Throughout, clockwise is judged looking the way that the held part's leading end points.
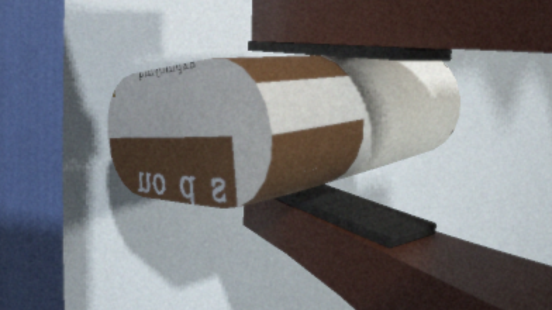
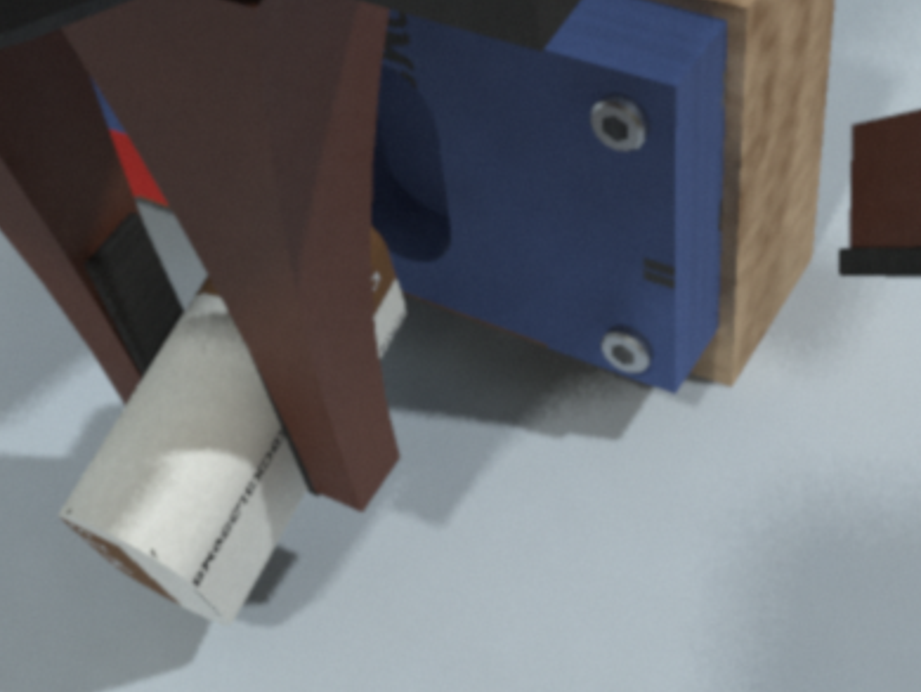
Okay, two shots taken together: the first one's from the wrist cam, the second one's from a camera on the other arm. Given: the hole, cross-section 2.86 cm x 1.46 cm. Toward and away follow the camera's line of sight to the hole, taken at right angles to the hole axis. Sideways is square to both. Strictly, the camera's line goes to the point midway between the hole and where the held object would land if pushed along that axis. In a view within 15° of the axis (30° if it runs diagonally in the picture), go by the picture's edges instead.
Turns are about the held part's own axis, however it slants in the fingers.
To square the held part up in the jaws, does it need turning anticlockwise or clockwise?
anticlockwise

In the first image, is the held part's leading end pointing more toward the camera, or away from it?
toward
